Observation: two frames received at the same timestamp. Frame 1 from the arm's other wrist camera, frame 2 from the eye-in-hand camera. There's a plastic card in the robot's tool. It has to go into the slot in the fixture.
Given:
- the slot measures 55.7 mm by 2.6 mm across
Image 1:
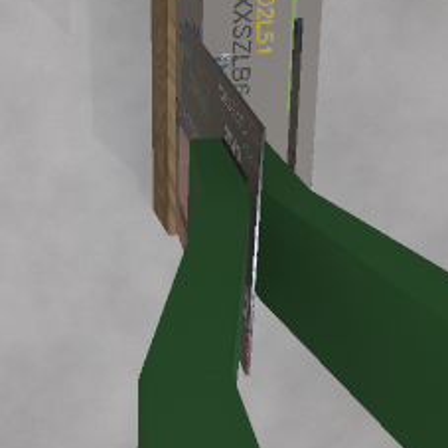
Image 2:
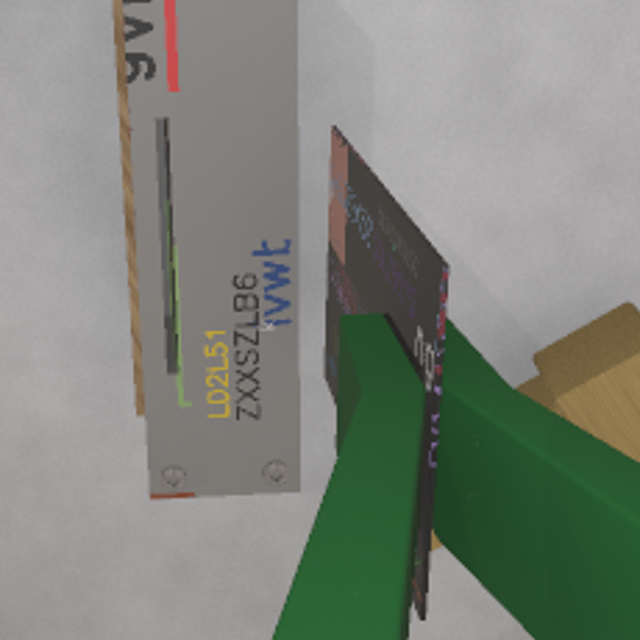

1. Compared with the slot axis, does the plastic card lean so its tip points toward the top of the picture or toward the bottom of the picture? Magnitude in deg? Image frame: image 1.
0°
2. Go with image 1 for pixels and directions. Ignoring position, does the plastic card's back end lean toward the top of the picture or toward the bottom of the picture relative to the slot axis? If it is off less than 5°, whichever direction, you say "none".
none
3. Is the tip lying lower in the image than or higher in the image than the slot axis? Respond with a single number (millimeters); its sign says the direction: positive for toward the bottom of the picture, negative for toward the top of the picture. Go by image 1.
-1
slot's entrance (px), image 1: [293, 111]
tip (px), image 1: [181, 111]
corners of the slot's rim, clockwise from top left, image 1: [294, 18], [303, 18], [293, 197], [285, 197]
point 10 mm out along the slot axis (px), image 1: [304, 123]
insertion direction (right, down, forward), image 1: [-0.01, -0.33, 0.94]
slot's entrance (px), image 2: [167, 251]
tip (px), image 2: [329, 255]
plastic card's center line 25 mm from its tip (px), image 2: [351, 297]
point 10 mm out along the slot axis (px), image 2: [169, 266]
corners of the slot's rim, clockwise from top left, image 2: [154, 118], [168, 117], [179, 374], [167, 374]
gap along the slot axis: 2 mm
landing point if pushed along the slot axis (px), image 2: [328, 252]
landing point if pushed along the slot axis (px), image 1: [181, 110]
